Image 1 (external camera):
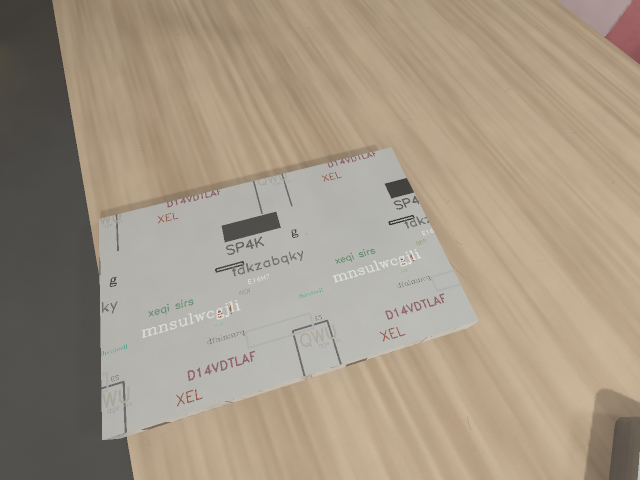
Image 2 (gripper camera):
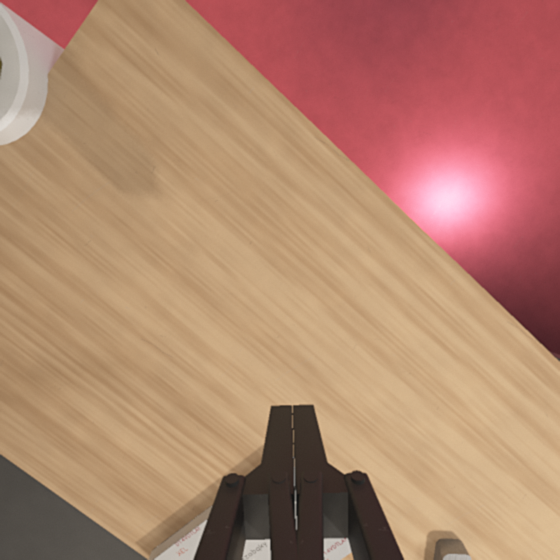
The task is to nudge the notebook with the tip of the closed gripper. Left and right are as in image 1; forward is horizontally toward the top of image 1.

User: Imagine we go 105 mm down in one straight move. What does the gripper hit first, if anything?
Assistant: The table
